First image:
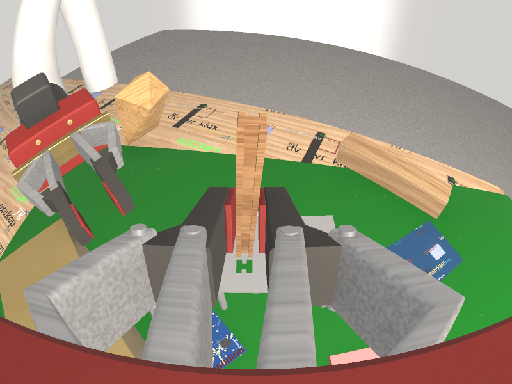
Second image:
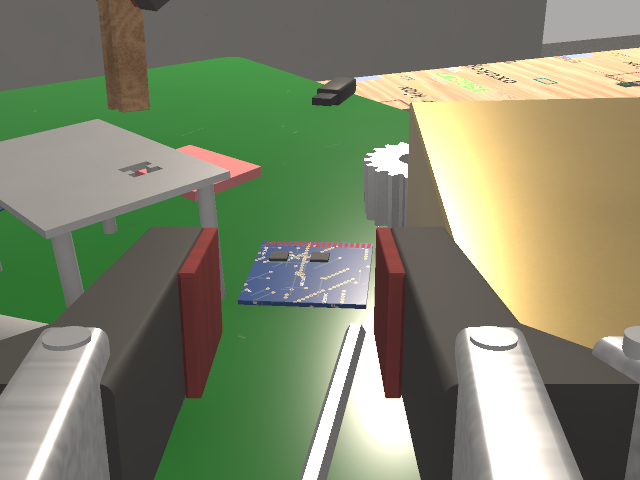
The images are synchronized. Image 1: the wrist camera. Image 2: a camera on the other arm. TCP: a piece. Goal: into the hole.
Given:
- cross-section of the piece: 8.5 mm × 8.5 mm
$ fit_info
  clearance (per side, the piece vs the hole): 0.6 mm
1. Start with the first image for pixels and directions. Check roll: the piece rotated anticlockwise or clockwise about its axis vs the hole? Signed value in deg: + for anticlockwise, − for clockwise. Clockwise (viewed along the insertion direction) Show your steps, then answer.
Across its tip, its midline runs from (236, 249) to (252, 250)
Matched to the hole, that would run from (236, 249) to (252, 250)
So it's rolled about 0°
Final answer: 0
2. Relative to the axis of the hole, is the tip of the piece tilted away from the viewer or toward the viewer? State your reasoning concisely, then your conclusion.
If it were straight, the piece would be seen about 32° from end-on
It's seen about 25° from end-on
Its top leans 32 - 25 = 7° toward the viewer, so its tip points away from the viewer
Final answer: Away
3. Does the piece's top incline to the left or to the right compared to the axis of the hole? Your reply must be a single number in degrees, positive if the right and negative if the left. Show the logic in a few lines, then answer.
Tip at (244, 249)
50 mm back along its center line: (247, 194)
If it were straight, that would be at (240, 183)
The difference has a component of 6.5 px to the right
At about 2.56 px/mm, that's 6.5 / 2.56 = 2.5 mm
Its top leans asin(2.5 / 50) = 3° that way, so its tip points to the left
Final answer: 3
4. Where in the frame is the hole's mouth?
(244, 265)
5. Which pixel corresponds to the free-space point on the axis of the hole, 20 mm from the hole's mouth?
(242, 248)
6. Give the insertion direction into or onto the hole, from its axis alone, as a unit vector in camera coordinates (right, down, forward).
[0.00, 0.69, 0.72]
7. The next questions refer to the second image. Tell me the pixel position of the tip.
(129, 109)
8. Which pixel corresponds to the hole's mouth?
(140, 169)
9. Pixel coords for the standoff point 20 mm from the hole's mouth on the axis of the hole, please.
(129, 102)
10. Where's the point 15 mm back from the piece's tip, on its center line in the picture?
(124, 54)
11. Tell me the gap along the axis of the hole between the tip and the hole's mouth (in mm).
17.8
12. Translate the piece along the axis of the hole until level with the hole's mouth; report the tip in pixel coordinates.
(138, 168)
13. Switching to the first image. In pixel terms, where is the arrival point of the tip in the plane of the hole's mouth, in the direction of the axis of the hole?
(245, 265)
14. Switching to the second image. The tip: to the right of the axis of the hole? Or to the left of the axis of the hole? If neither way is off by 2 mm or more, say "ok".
ok
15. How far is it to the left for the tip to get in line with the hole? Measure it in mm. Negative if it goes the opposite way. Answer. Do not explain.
-0.5
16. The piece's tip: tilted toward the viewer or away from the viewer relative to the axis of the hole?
Toward
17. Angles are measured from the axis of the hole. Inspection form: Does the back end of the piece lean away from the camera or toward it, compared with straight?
The back end leans 6° away from the camera.
